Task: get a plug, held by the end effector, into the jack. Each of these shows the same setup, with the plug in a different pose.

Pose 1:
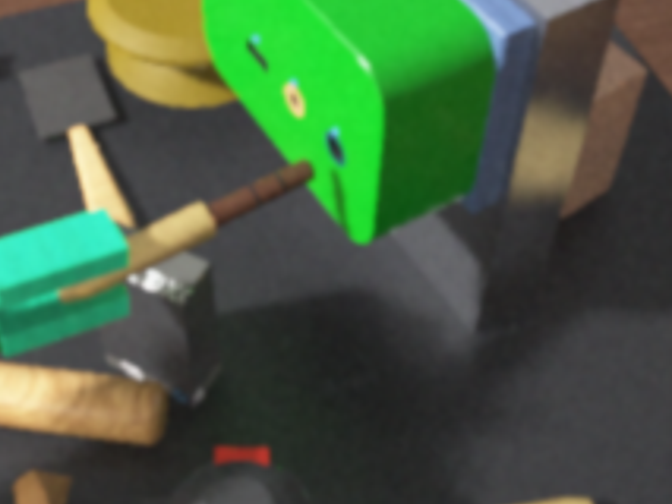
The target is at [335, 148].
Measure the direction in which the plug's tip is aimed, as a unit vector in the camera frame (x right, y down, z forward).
[0.88, -0.41, 0.23]

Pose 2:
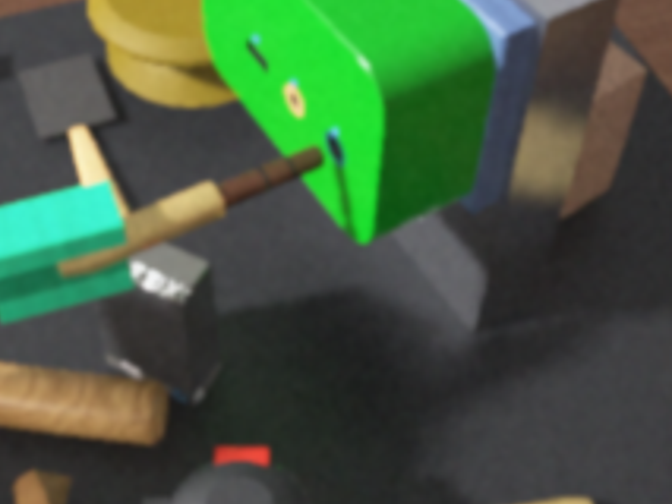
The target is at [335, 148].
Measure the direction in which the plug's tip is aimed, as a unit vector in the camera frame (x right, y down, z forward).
[0.88, -0.35, 0.31]

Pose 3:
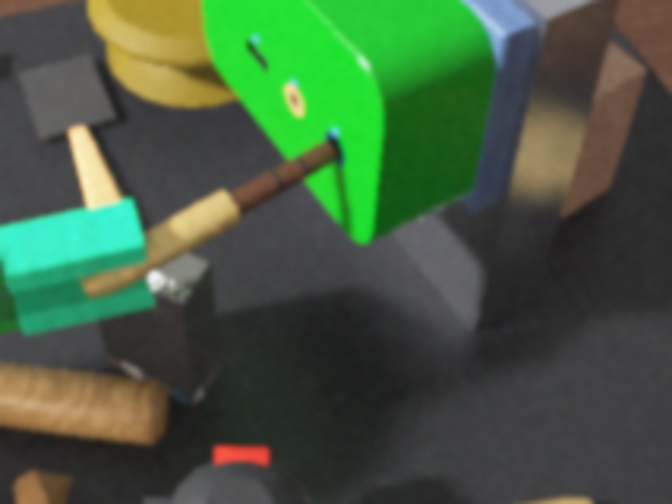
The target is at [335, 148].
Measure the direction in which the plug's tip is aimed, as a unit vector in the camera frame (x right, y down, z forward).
[0.86, -0.46, 0.19]

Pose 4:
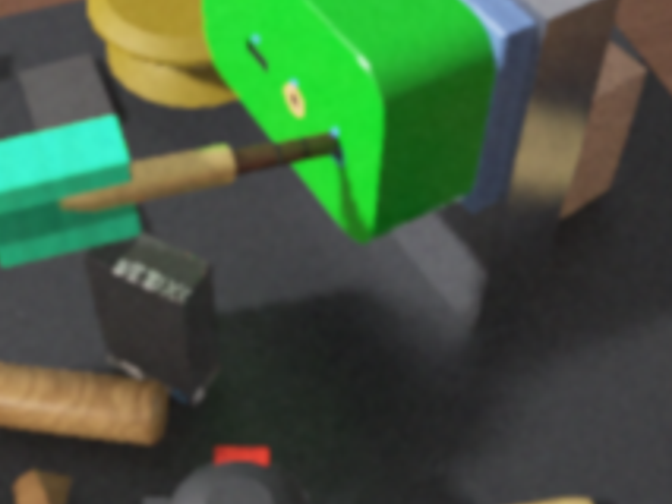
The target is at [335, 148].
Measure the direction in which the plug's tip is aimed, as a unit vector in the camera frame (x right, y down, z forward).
[0.90, -0.15, 0.41]

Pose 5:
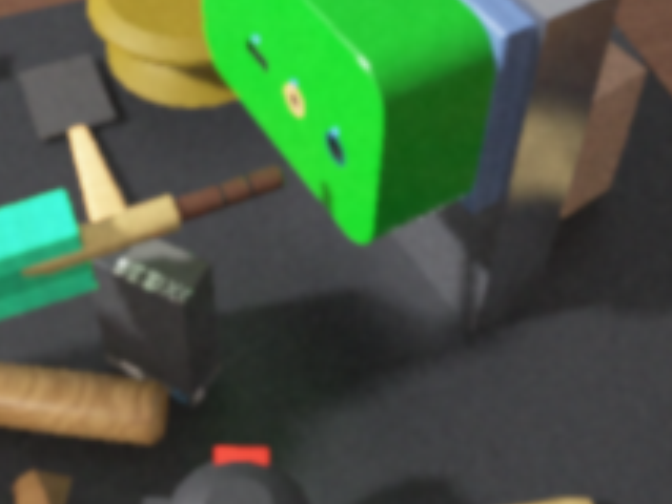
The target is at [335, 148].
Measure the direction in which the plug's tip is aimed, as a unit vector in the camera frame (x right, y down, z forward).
[0.93, -0.30, 0.21]

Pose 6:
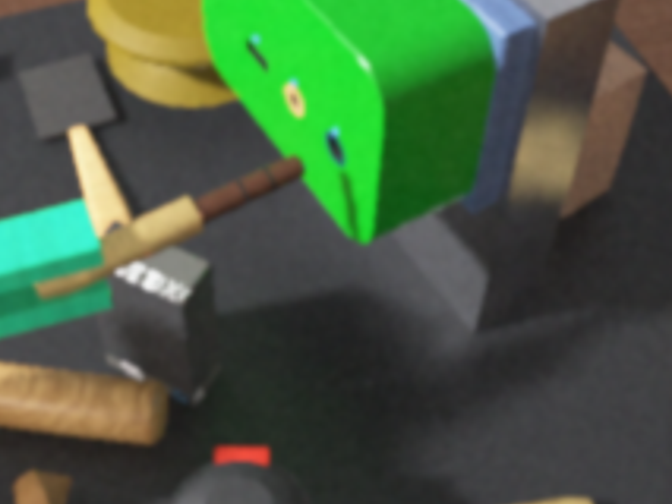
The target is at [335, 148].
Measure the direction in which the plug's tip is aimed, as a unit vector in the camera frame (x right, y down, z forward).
[0.88, -0.39, 0.27]
